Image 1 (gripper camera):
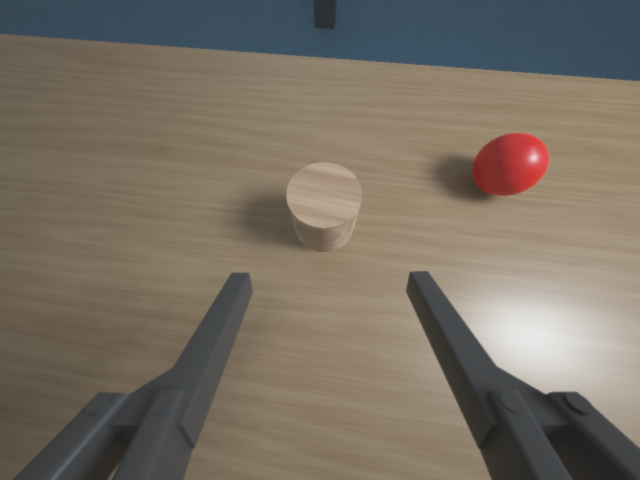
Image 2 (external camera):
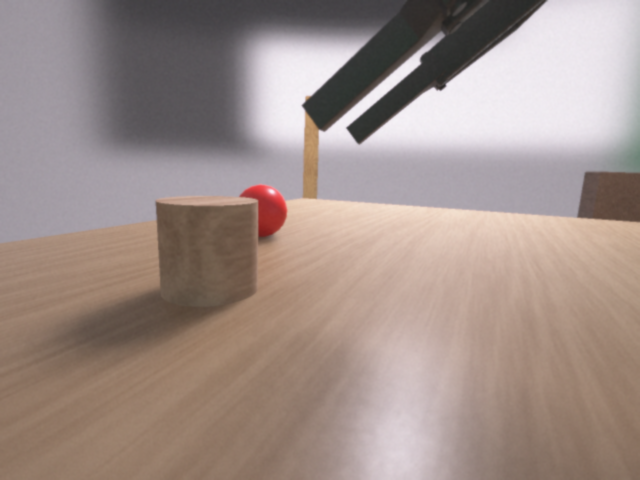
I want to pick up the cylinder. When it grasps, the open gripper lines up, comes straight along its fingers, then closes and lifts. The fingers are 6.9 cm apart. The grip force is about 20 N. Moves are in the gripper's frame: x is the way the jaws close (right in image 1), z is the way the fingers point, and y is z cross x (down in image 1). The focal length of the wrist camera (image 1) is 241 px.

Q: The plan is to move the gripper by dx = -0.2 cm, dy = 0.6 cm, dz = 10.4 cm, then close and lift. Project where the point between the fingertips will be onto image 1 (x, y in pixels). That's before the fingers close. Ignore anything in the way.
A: (322, 209)

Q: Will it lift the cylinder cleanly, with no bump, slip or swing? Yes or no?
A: Yes

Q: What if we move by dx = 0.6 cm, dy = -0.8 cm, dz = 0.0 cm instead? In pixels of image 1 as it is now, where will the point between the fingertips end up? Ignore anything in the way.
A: (342, 266)

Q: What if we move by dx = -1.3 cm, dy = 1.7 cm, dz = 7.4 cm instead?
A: (308, 236)

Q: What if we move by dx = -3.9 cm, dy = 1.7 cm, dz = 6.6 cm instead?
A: (271, 243)

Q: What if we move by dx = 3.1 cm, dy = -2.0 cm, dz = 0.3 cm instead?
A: (403, 239)

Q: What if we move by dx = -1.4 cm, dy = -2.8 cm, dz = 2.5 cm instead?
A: (298, 201)

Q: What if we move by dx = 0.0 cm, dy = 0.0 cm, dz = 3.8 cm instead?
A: (327, 240)

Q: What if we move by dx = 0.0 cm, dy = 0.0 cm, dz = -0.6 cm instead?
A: (329, 292)

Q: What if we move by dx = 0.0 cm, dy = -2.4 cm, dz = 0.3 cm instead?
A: (329, 231)
